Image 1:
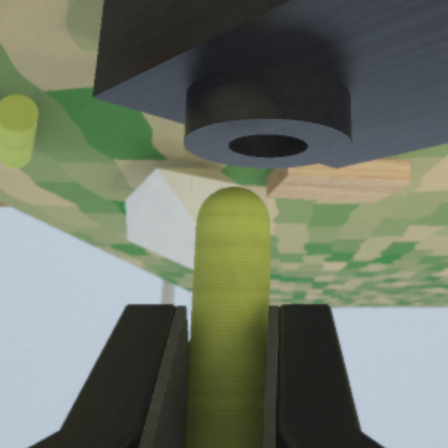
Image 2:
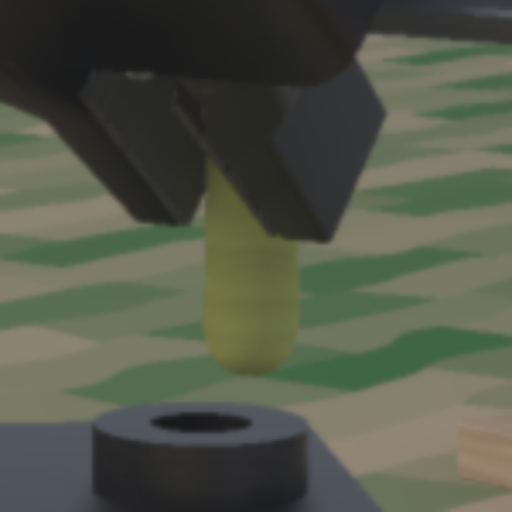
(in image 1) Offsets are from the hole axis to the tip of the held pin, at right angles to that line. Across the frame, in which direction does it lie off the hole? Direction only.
left
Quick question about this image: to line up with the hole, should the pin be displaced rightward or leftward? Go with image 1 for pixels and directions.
It should be displaced rightward.
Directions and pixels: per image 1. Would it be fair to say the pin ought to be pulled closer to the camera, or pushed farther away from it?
pulled
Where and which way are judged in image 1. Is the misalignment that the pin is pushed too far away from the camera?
Yes
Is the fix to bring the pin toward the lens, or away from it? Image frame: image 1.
Toward the lens, 3 mm.
